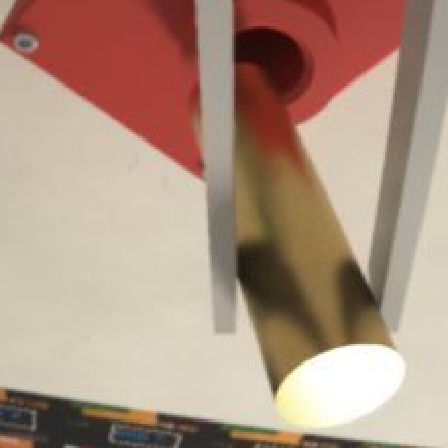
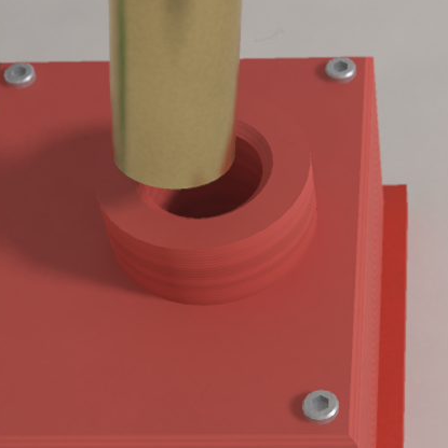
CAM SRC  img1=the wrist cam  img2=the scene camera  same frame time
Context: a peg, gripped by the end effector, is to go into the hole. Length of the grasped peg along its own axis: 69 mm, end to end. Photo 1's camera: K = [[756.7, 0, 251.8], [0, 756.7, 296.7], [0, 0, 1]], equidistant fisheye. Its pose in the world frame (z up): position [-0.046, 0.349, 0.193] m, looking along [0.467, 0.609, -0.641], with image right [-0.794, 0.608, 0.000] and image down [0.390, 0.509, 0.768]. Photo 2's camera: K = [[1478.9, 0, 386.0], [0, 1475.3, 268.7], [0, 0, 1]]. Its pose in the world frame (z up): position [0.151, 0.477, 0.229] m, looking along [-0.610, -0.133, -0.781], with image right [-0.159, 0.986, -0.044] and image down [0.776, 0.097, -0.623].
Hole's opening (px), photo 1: (260, 69)
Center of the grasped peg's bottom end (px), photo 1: (233, 102)
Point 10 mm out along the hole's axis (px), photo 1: (261, 96)
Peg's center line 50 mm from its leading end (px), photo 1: (303, 287)
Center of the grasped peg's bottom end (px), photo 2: (173, 150)
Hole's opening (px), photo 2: (202, 166)
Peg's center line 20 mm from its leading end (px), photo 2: (175, 35)
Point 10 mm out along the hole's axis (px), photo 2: (193, 120)
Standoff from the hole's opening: 9.0 mm
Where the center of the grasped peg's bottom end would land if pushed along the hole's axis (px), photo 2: (182, 191)
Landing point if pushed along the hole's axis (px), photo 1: (234, 76)

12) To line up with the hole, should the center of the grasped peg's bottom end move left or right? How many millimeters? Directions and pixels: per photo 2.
Right, 3.7 mm

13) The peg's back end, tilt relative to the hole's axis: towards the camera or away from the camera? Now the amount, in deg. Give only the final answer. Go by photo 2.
Away, 8 deg

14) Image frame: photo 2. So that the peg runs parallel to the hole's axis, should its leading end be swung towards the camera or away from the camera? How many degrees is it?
Away, 8 deg

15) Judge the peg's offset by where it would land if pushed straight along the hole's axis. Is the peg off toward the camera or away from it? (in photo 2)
toward

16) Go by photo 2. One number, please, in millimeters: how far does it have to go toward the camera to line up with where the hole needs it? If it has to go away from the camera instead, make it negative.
-4.3 mm

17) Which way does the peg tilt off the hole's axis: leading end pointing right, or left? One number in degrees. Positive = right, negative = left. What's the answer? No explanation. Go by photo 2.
-11

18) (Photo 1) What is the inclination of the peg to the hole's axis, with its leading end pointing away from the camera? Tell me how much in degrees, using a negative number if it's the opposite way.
+1

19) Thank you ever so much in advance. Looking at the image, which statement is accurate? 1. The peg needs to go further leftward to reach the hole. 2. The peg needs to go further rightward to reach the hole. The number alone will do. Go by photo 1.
2

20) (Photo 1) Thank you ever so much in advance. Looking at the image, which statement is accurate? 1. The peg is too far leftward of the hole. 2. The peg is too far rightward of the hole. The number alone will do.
1
